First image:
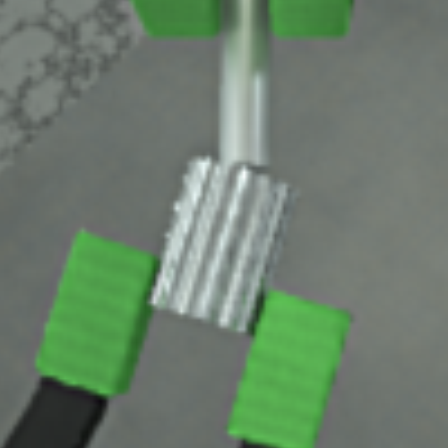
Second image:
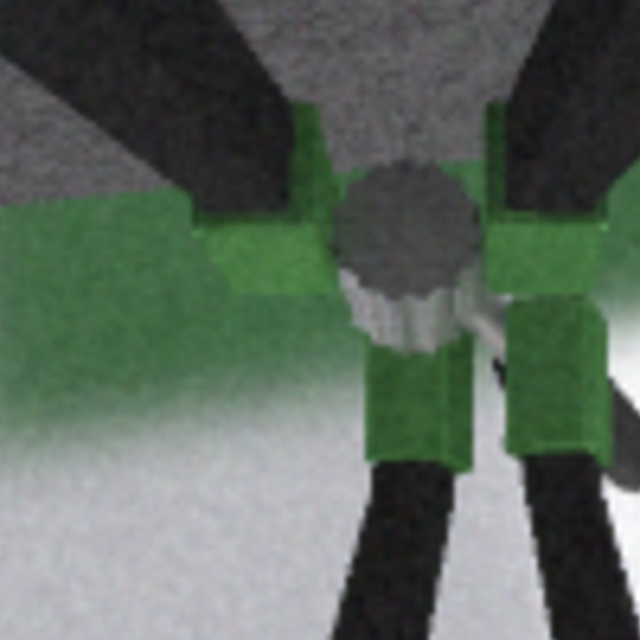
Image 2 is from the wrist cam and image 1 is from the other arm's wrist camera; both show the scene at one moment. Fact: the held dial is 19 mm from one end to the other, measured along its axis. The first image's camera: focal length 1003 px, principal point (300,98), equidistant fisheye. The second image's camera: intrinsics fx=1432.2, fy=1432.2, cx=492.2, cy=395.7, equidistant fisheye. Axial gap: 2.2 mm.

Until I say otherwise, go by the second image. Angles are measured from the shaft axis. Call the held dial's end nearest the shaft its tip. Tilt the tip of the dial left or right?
Right

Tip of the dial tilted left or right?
Left

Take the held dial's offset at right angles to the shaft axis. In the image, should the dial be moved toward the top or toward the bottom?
Top
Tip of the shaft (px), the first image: (244,169)
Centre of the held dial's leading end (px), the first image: (245,178)
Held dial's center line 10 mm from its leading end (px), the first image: (222,251)
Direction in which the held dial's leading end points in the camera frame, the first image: [0.28, -0.93, 0.25]
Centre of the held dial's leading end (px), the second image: (415,290)
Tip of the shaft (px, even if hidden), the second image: (425,249)
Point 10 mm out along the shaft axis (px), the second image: (394,218)
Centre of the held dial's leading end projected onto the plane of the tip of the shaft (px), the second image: (421,296)
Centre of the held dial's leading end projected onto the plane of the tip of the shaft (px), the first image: (245,161)
